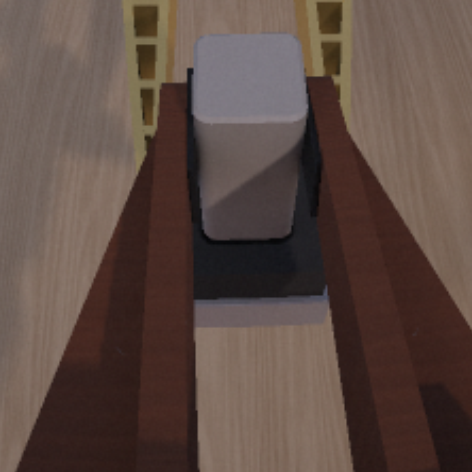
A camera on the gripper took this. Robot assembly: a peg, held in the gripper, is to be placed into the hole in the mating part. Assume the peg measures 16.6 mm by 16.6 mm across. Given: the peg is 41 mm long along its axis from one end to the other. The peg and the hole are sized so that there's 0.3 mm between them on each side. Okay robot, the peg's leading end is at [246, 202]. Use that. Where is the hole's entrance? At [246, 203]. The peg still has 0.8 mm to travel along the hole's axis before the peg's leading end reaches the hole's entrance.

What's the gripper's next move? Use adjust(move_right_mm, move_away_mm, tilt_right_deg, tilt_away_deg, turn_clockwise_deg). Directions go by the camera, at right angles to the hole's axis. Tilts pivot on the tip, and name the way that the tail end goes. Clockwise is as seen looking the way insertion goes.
adjust(-0.1, 0.2, 0, 0, 0)
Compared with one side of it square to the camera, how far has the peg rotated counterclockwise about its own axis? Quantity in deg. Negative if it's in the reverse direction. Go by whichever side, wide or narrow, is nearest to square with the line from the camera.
3
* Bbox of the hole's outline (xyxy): [201, 164, 293, 243]
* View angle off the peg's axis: 27 deg
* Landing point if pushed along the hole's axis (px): [246, 203]
